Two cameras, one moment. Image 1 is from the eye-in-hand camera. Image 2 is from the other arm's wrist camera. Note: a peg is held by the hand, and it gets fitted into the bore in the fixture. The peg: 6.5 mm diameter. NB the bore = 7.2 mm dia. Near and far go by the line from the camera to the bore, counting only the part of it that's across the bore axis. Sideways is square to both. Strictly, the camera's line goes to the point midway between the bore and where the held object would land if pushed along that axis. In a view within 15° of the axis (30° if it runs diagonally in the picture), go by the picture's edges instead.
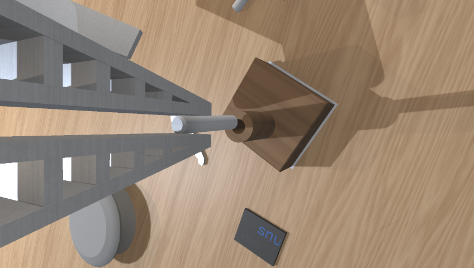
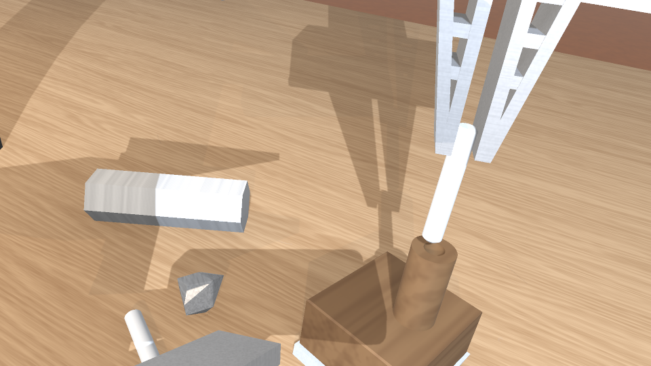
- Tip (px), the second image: (431, 238)
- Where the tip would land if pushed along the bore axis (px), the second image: (428, 249)
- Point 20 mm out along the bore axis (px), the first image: (216, 127)
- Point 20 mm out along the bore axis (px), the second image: (450, 197)
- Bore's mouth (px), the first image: (238, 126)
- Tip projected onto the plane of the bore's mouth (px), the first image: (236, 122)
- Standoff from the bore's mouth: 4.2 mm
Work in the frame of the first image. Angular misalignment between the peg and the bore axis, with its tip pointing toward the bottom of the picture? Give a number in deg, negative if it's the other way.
-1
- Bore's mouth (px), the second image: (434, 248)
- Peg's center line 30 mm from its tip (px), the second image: (457, 156)
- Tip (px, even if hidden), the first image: (232, 122)
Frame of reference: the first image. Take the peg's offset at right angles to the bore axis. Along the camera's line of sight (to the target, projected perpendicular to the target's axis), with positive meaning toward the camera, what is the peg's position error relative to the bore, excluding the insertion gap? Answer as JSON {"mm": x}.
{"mm": -0.9}
